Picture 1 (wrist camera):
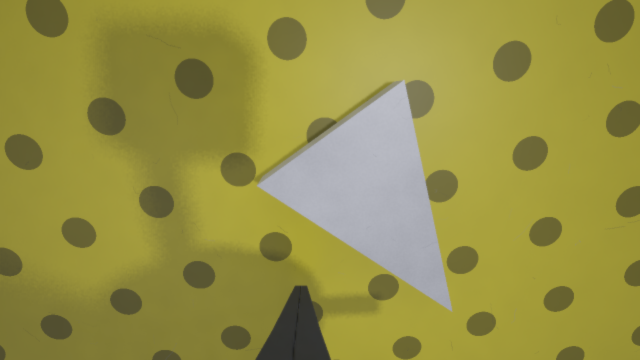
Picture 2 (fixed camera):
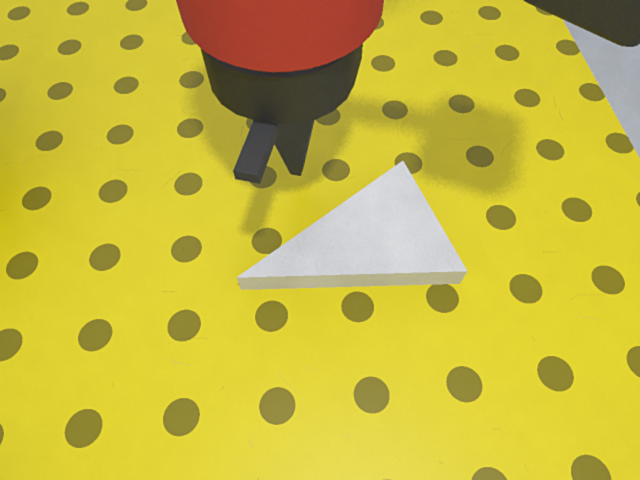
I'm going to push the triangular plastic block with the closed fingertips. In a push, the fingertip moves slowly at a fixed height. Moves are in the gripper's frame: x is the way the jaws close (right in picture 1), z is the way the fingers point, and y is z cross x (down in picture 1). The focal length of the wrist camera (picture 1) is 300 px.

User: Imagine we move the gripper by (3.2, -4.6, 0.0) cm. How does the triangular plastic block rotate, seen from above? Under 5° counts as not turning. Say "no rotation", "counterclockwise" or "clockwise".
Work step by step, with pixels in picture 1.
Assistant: The push goes from (301, 289) to (369, 196).
In picture 1, it goes mostly up.
The center of mass is at (371, 196).
The push's line passes through the center of mass.
Pushing up, through the center of mass, slides it with almost no turn.
Answer: no rotation

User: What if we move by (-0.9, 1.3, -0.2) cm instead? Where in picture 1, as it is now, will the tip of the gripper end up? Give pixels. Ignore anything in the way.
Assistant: (284, 316)

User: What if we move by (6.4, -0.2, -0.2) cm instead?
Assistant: (434, 282)

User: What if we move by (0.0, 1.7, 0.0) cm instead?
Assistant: (303, 319)
